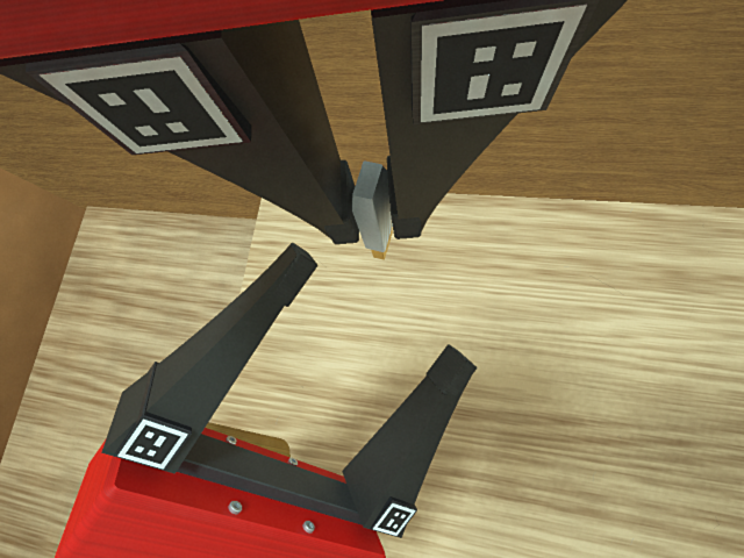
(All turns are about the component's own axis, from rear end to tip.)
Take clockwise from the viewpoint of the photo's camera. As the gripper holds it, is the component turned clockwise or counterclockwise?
Clockwise
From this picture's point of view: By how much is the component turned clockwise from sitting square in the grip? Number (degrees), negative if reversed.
19
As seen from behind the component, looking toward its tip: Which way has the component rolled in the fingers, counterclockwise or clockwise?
Clockwise
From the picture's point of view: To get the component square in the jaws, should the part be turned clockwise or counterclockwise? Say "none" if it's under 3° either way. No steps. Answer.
Counterclockwise
